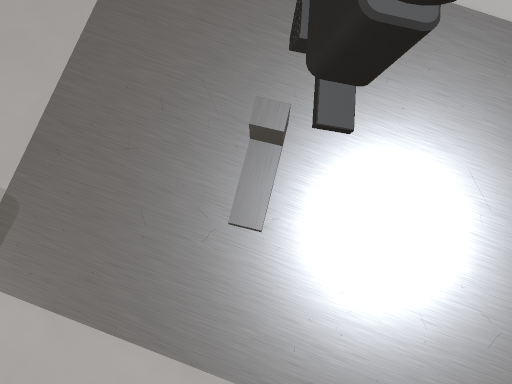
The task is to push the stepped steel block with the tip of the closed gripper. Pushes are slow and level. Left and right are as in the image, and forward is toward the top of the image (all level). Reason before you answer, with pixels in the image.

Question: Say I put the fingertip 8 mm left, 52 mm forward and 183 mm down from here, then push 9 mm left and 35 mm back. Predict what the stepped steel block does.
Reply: Center of mass: (264, 146)
Path: (278, 90) to (269, 129)
The line of the push goes through the center of mass.
That leaves almost no lever to turn it.
Answer: It slides along with almost no turn.
